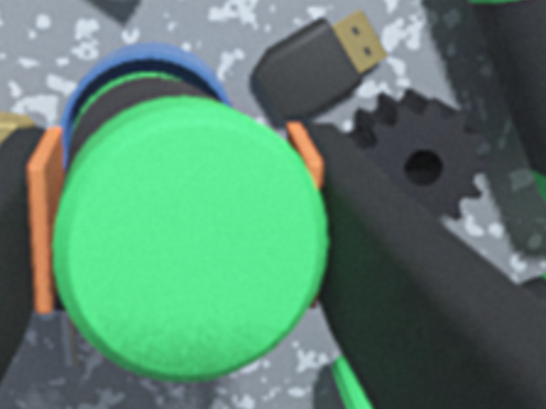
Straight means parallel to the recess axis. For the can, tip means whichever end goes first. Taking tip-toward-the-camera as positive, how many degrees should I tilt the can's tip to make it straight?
8 degrees
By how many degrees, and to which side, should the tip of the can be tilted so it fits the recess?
6° to the right
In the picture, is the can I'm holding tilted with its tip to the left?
Yes
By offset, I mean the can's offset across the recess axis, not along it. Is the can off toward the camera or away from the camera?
toward the camera
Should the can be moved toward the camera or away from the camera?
away from the camera
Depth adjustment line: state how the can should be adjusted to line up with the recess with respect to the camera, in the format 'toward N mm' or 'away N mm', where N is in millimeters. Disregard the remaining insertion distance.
away 1.1 mm
